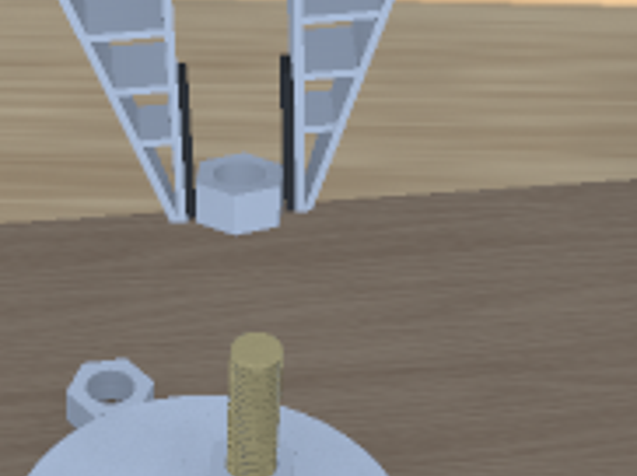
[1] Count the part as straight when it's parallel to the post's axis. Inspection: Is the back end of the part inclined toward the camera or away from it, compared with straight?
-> The back end is inclined 13° away from the camera.
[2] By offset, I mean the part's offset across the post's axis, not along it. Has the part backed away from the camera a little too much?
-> Yes
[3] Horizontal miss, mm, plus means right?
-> -5.3 mm
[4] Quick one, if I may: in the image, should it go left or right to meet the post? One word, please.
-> right
